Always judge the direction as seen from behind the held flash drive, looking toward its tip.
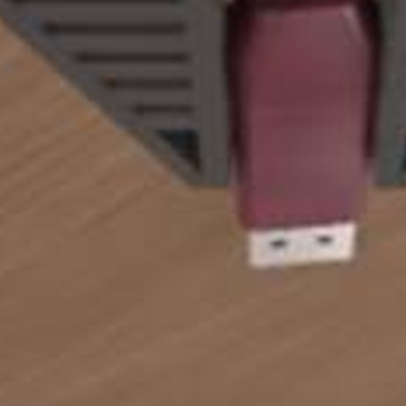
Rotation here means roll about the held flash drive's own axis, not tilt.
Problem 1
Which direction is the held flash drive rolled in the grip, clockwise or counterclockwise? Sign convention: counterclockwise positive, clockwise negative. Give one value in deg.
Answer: 5.7

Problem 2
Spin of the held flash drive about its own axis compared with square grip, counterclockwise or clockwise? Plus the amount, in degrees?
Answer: 5.7 degrees counterclockwise
